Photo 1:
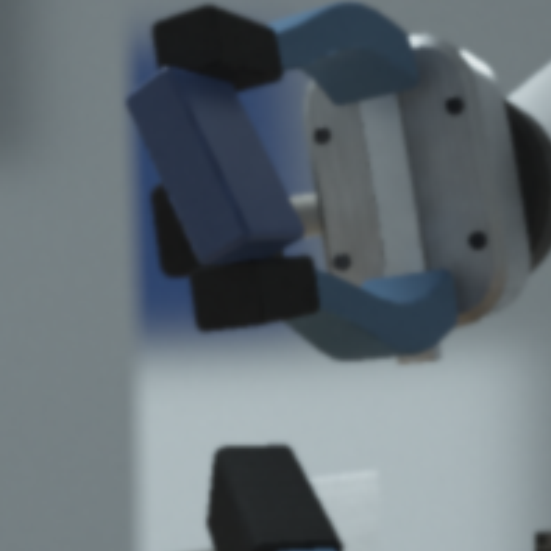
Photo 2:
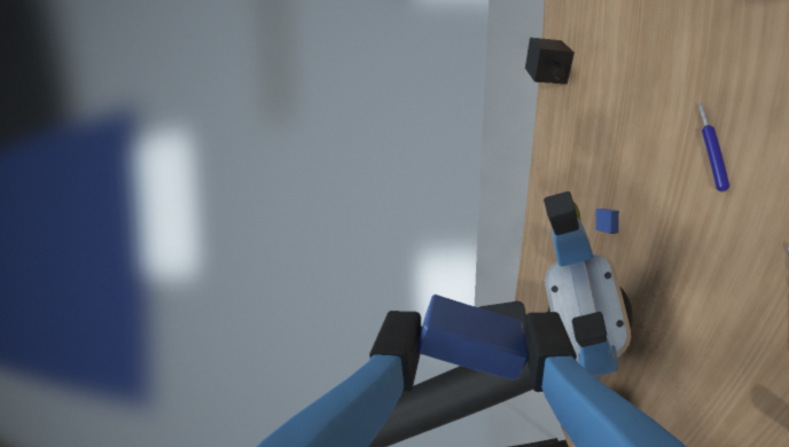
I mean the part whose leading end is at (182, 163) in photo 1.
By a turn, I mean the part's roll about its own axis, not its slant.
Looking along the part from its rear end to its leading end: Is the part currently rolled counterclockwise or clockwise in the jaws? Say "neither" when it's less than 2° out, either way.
Clockwise
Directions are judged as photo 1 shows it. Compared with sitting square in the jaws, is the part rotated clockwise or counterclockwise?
Counterclockwise
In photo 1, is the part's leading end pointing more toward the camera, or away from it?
Toward
